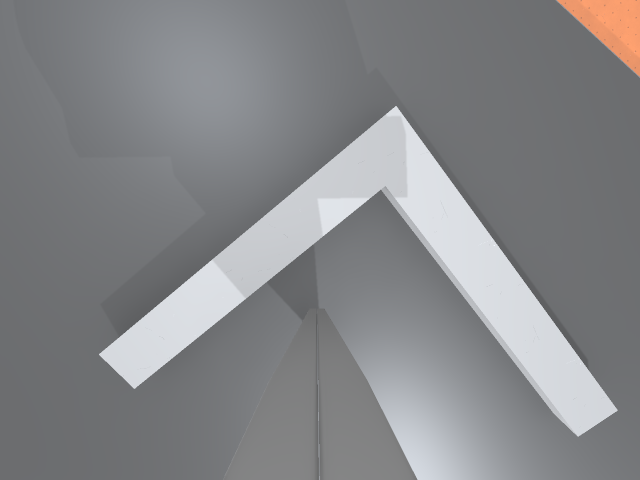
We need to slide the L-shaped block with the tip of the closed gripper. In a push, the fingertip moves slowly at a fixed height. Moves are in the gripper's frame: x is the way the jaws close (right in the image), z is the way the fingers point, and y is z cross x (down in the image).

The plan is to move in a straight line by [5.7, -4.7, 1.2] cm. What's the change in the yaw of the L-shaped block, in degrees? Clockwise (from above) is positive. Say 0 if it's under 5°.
0
